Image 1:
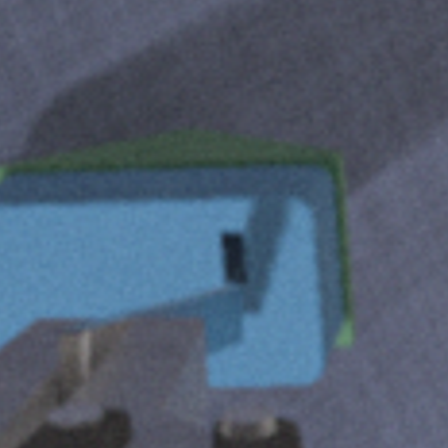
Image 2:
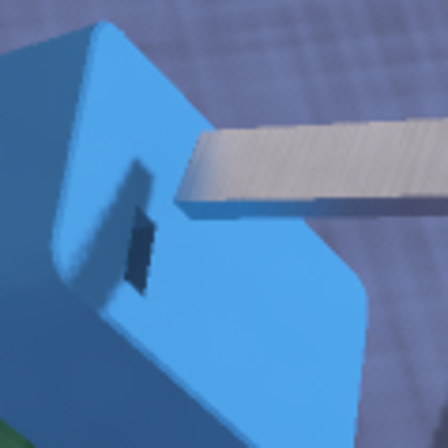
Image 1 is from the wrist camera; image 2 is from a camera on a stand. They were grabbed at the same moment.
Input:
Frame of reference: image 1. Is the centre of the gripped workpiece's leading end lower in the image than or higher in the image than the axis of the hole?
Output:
Lower
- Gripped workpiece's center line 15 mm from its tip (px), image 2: (323, 171)
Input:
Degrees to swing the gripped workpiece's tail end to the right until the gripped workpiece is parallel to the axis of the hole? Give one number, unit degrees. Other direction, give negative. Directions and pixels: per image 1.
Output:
+1
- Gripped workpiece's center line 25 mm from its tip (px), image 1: (192, 327)
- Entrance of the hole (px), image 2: (140, 251)
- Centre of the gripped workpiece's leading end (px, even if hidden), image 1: (233, 313)
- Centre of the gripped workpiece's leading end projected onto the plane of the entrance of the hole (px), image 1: (240, 304)
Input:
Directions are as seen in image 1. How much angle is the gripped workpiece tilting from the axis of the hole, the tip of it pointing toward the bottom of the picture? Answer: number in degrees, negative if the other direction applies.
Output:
+13
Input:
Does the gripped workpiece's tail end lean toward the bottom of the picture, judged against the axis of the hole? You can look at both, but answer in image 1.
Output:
No
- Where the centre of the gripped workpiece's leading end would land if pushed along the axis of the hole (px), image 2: (149, 186)
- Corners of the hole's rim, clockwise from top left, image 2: (136, 205), (156, 224), (144, 297), (123, 279)
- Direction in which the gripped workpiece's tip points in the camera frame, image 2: [-0.71, -0.02, 0.71]
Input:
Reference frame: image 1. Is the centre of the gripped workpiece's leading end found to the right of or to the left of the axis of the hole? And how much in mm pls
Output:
0.5 mm right
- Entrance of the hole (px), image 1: (233, 258)
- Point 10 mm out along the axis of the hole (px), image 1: (220, 276)
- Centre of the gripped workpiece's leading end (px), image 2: (190, 175)
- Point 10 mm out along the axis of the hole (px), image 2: (230, 229)
